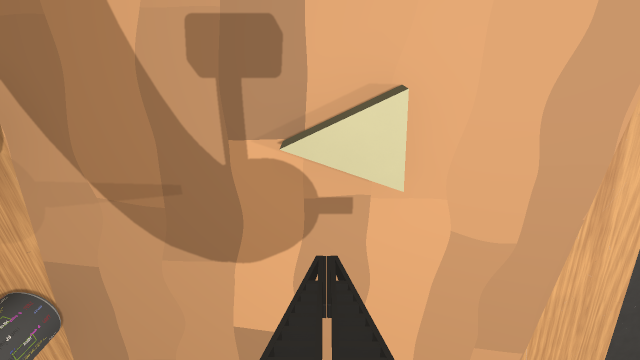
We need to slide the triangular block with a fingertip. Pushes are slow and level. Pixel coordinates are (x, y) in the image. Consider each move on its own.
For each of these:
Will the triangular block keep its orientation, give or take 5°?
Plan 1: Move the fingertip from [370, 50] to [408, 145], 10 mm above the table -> No
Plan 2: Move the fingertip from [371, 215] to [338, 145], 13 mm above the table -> No
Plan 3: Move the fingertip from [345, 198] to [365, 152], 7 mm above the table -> No
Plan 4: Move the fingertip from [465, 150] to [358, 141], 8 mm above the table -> Yes
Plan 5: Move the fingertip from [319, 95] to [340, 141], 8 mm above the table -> No
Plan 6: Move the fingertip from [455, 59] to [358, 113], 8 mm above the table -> No
